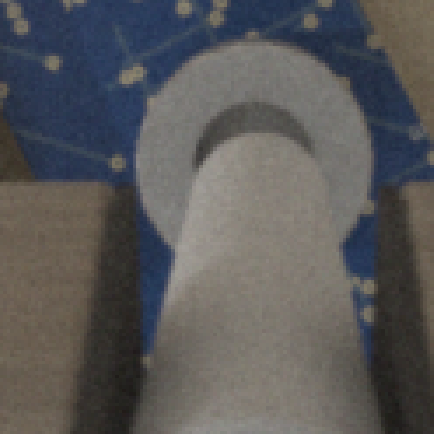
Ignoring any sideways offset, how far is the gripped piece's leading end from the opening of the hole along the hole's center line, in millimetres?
Hard to tell when looking along the axis: probably 6 to 21 mm. A look from the side would settle it.
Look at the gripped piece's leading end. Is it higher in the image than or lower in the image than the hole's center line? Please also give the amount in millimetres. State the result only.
Lower, 1.2 mm
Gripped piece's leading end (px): (259, 200)
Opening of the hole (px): (254, 162)
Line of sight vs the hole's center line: 8 degrees
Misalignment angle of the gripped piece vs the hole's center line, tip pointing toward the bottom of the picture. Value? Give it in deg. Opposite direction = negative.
-3
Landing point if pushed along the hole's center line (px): (259, 173)
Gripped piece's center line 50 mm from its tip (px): (258, 409)
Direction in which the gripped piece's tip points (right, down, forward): [0.00, 0.01, 1.00]
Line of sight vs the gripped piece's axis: 12 degrees
